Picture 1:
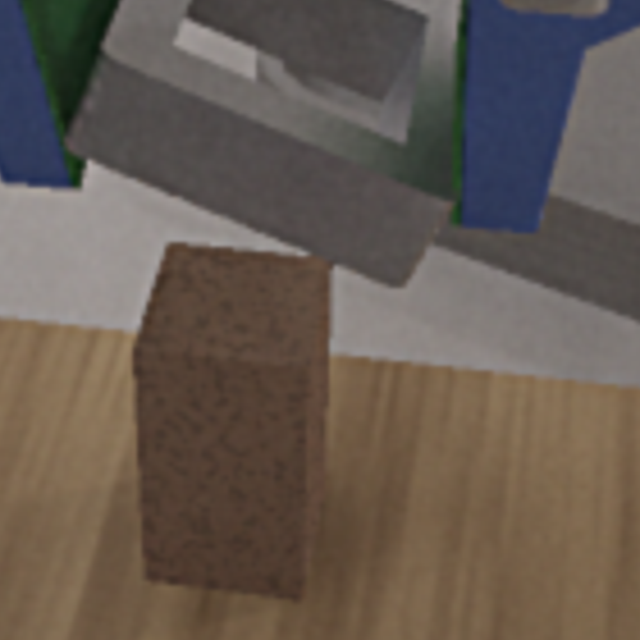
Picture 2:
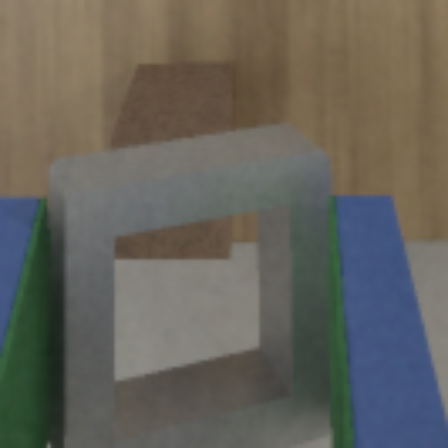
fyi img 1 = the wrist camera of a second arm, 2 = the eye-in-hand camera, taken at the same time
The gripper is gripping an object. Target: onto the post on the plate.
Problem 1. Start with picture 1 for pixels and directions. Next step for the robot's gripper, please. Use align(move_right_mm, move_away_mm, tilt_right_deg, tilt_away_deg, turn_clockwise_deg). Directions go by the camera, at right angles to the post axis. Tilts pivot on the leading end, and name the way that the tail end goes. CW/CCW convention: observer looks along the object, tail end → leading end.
align(-2.4, 0.3, -21, 3, 0)

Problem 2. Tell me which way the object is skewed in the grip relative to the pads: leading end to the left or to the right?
left
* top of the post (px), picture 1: (235, 302)
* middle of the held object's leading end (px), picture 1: (263, 121)
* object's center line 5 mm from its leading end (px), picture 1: (286, 74)
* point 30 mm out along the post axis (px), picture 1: (233, 5)
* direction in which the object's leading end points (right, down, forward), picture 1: [-0.36, 0.67, 0.65]
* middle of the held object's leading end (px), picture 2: (178, 274)
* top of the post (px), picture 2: (171, 197)
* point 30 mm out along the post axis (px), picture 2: (145, 332)
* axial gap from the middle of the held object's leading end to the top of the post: 19.3 mm
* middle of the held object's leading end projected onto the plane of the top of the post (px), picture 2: (189, 196)
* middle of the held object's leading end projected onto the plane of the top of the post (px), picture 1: (262, 304)
